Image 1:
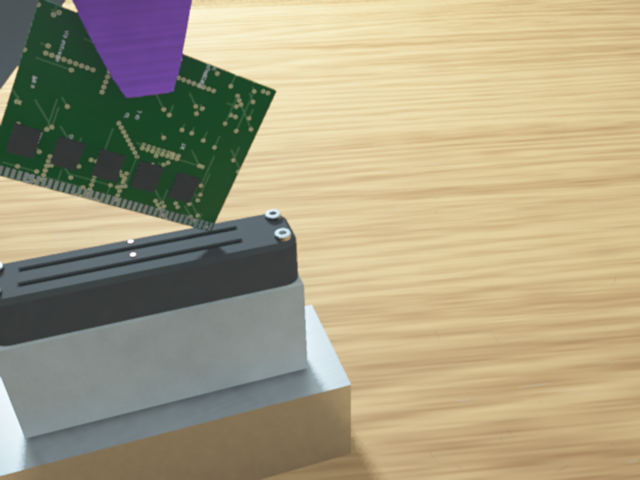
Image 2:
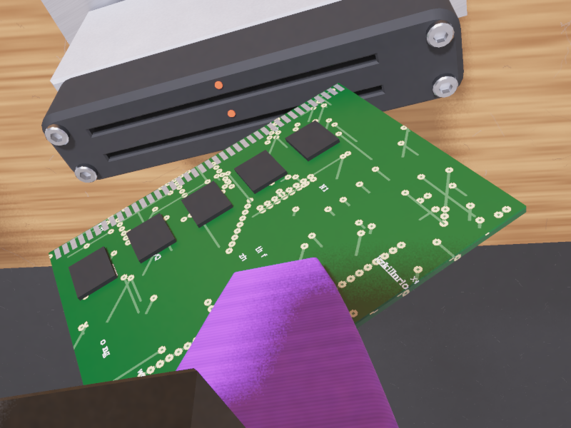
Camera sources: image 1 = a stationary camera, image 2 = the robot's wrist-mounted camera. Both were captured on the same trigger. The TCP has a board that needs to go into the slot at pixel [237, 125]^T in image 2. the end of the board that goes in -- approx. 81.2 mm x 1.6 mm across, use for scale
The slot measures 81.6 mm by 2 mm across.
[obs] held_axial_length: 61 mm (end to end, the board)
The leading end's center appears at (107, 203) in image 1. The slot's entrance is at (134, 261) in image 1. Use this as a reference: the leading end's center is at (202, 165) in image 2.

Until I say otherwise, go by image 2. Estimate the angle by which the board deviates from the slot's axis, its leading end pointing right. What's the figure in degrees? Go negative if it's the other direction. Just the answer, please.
-26

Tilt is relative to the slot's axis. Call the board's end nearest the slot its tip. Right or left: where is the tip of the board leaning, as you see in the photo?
left

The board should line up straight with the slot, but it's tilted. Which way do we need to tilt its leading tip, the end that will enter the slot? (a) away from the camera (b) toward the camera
b

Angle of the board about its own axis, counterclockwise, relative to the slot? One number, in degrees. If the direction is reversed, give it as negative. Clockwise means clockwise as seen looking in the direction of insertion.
0

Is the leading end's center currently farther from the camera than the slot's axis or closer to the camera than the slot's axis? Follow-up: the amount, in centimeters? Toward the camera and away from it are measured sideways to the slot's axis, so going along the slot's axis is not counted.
0.35 cm closer

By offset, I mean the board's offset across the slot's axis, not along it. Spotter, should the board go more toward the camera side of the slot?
No

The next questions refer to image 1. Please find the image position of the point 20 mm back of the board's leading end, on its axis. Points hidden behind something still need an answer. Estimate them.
(125, 156)

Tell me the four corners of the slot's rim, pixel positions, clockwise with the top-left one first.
(23, 282), (237, 239), (238, 242), (23, 285)

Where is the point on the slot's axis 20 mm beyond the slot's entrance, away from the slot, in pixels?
(124, 216)

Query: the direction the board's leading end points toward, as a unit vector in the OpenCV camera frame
[-0.44, 0.82, 0.37]

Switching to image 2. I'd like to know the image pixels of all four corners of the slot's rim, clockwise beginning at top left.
(109, 154), (375, 87), (377, 93), (113, 159)

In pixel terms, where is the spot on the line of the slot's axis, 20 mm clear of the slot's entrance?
(232, 173)

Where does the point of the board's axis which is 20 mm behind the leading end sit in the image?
(235, 208)

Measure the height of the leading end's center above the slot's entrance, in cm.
2.26

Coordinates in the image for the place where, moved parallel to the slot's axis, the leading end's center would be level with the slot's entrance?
(210, 111)

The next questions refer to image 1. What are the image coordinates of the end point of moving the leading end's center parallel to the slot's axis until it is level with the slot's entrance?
(118, 254)

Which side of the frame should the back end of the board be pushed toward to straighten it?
Left

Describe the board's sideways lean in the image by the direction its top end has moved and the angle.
Right, 29°
